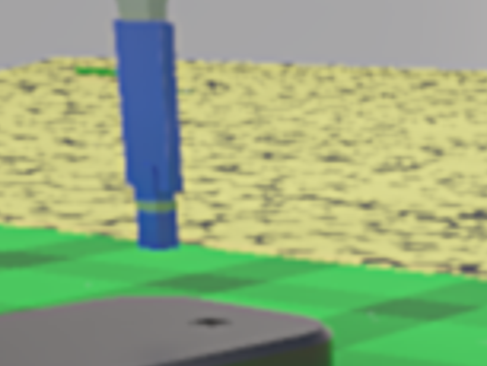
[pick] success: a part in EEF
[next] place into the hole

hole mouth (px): [210, 321]

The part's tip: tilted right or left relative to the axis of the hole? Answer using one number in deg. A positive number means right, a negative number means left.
0
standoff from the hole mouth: 8.0 mm
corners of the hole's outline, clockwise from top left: [188, 322], [210, 317], [233, 321], [211, 326]
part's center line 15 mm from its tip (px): [150, 127]
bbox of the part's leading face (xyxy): [137, 246, 180, 252]

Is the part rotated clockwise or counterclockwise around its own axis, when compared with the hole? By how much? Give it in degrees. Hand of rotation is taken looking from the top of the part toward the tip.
Hard to tell from this view: probably between 38° clockwise and 11° counterclockwise. A closer look or another angle would help.

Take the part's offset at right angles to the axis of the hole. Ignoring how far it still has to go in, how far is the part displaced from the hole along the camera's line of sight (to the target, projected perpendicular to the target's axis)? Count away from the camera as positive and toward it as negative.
+7.6 mm

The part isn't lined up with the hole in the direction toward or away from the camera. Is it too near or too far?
Too far
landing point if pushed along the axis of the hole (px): [163, 311]
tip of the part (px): [159, 249]
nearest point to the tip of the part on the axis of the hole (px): [207, 258]
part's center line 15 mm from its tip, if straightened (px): [151, 127]
